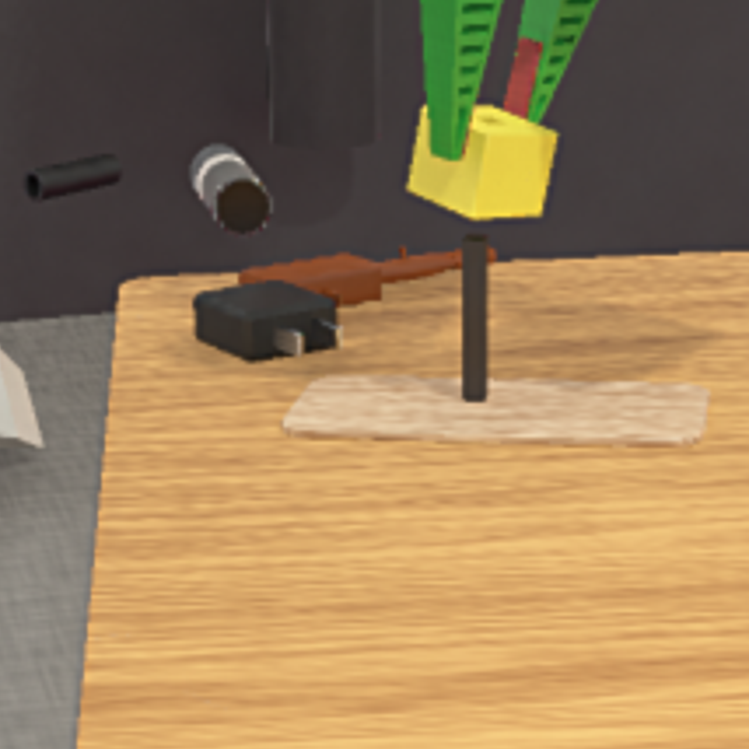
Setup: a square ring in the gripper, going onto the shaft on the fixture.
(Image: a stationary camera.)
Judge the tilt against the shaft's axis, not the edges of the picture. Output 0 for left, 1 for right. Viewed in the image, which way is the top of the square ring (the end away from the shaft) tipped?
1
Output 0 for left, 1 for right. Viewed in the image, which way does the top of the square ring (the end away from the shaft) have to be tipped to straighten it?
0
